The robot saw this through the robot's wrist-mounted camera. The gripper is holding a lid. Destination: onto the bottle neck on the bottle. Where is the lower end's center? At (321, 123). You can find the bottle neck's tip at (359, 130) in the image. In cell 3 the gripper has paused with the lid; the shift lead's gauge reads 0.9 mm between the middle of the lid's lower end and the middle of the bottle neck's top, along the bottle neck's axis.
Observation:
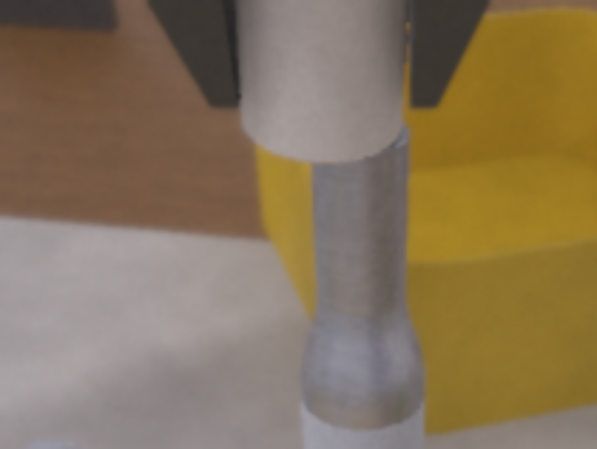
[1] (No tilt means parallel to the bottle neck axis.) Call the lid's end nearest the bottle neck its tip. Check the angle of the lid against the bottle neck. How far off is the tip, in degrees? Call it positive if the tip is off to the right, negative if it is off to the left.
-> -3°

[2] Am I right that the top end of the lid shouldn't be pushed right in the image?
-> Yes

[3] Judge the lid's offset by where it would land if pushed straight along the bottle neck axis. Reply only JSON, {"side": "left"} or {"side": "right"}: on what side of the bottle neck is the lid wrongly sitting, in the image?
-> {"side": "left"}

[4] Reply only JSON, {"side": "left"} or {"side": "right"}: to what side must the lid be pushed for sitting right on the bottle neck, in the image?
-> {"side": "right"}

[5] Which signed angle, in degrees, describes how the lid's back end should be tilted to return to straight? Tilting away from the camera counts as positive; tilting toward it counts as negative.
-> +4°

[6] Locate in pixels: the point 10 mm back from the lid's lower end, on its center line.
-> (322, 23)

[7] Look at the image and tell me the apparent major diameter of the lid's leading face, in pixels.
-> 159 px

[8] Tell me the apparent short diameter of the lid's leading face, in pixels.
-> 79 px

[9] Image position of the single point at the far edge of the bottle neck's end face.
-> (358, 109)

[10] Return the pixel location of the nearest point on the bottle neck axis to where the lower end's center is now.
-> (359, 122)

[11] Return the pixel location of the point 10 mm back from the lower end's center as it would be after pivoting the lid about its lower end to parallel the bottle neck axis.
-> (317, 21)

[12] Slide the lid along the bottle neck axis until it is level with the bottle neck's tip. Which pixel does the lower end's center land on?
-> (322, 131)
